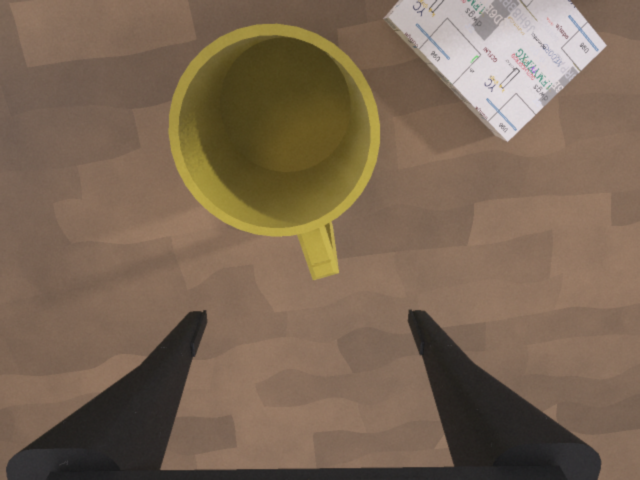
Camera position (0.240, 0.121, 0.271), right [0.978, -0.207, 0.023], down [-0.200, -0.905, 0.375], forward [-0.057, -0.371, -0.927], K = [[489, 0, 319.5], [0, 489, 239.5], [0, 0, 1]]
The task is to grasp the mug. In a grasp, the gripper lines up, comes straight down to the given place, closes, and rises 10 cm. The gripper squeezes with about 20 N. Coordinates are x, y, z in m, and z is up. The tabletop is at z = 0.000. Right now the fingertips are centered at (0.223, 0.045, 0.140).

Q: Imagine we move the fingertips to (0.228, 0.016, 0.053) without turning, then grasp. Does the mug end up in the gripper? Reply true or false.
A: false

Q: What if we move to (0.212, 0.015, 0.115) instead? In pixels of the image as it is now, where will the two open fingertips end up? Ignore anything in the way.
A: (215, 354) and (378, 353)

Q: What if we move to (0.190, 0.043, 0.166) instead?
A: (72, 397) and (307, 395)

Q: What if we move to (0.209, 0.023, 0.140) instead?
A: (187, 383) and (377, 381)

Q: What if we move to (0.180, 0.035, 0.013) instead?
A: (181, 228) and (292, 228)

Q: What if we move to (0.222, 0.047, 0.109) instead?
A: (219, 267) and (389, 266)

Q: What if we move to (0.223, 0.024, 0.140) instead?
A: (226, 370) and (416, 369)

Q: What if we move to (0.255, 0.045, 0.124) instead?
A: (310, 273) and (495, 273)
